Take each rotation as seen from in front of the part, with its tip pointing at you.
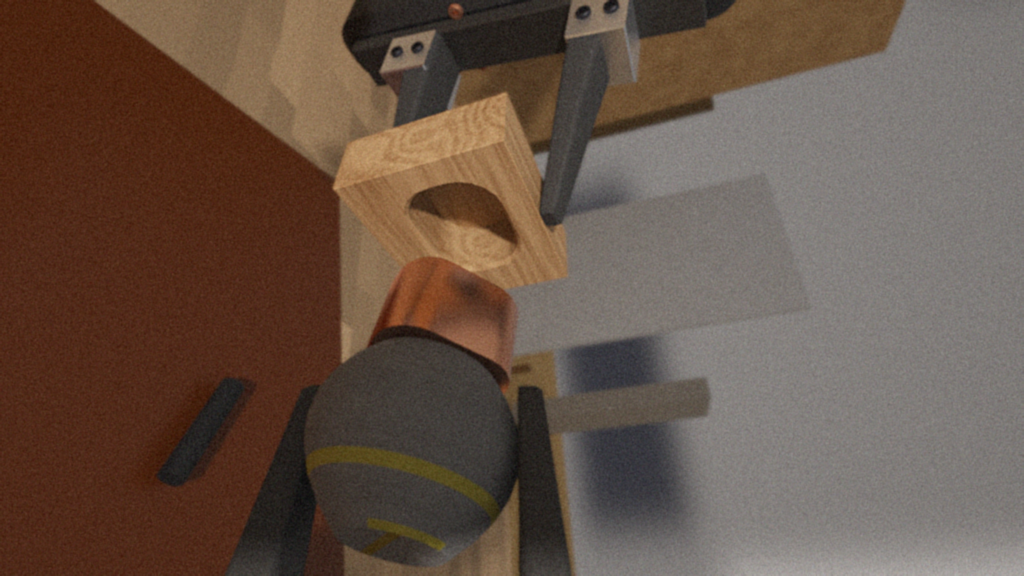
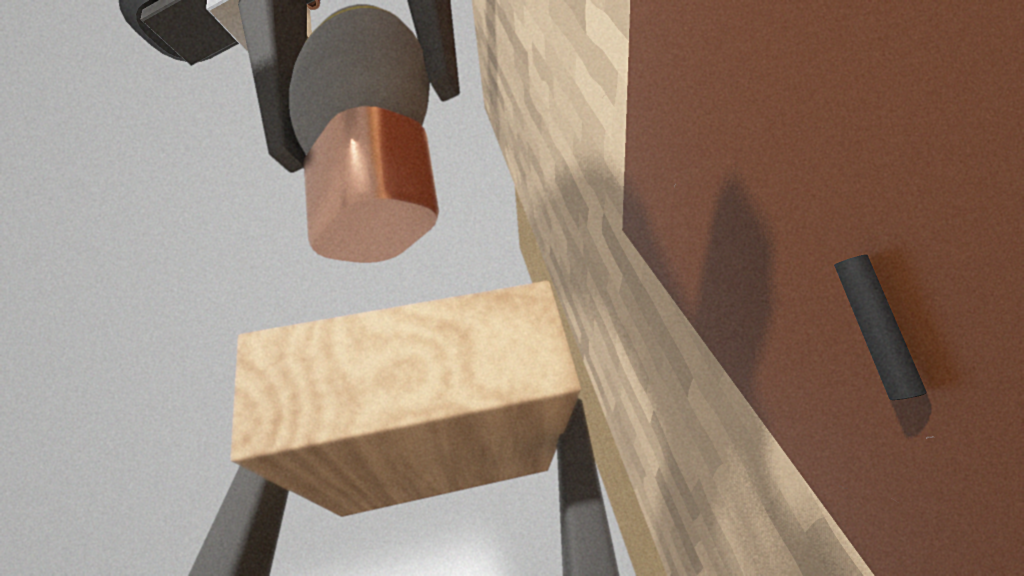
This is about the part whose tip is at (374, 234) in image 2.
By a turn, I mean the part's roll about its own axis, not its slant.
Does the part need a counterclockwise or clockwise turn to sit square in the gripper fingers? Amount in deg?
32.4° clockwise
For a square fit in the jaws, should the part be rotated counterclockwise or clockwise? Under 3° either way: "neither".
clockwise
